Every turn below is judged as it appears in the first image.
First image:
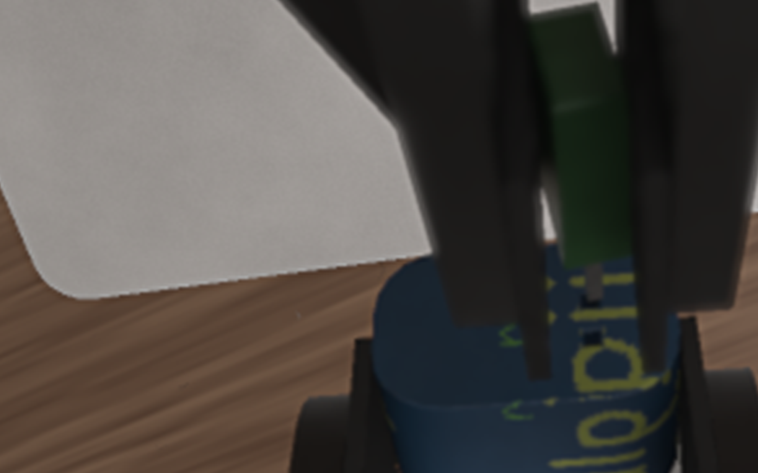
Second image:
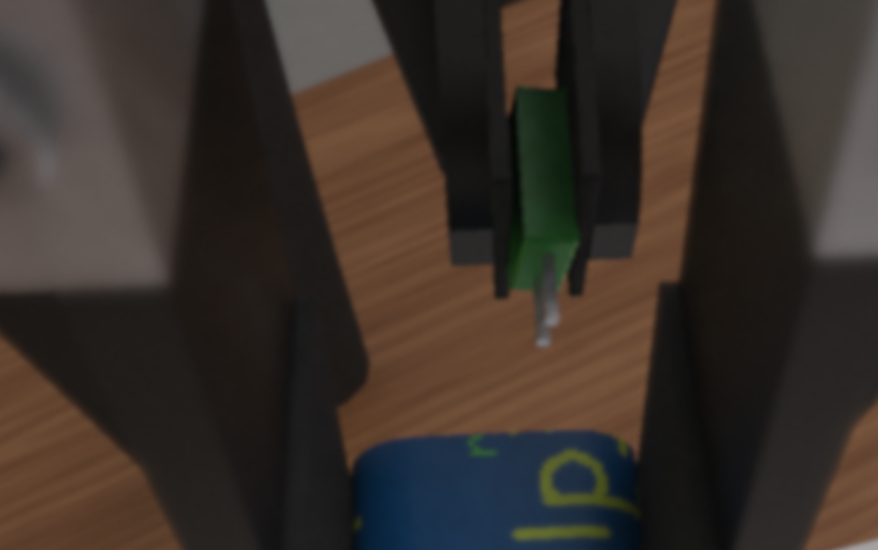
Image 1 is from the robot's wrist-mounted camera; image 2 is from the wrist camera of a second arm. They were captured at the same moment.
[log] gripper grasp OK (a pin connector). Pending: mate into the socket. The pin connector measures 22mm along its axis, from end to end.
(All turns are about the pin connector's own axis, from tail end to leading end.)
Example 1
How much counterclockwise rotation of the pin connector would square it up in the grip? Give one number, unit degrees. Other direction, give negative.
-10
